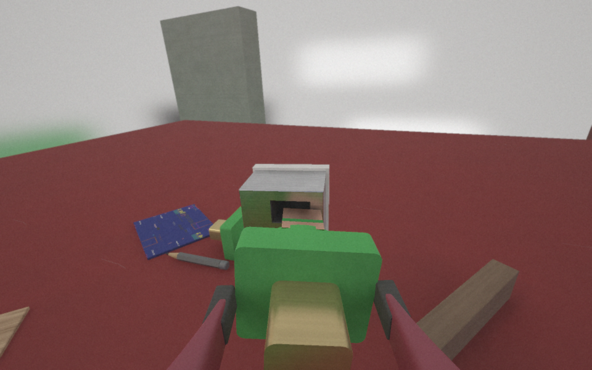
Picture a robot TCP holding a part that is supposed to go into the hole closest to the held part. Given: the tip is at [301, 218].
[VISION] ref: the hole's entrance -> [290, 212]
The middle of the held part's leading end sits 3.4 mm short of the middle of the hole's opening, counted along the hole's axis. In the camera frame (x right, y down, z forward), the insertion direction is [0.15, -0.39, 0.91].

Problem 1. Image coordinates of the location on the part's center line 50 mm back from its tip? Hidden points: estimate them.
[303, 267]

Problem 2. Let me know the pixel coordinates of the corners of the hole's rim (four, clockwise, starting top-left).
[270, 201], [309, 202], [310, 223], [272, 222]

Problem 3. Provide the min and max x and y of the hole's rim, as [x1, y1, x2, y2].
[270, 201, 310, 223]

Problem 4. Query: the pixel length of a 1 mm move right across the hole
1.5

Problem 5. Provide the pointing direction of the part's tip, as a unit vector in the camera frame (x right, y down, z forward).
[0.00, -0.37, 0.93]

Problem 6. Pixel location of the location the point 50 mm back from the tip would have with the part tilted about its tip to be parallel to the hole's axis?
[288, 269]

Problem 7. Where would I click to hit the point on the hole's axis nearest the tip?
[289, 215]

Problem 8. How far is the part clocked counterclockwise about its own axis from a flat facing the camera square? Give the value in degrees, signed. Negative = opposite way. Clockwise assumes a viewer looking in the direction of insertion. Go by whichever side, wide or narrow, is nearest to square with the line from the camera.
-6.0

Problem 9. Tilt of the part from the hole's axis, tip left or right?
Left

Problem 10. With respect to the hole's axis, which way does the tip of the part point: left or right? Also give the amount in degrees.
Left, 7.8°

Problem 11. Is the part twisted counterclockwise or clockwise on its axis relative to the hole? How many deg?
Clockwise, 5.7°

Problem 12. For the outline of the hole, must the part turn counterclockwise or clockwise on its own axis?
Counterclockwise

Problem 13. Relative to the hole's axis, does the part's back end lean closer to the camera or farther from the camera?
Closer

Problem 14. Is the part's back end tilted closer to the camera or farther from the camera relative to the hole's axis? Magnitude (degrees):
Closer, 3.7°

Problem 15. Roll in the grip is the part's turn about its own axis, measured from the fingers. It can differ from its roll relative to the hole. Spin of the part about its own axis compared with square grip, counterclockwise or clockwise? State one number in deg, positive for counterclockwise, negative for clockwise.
-5.7
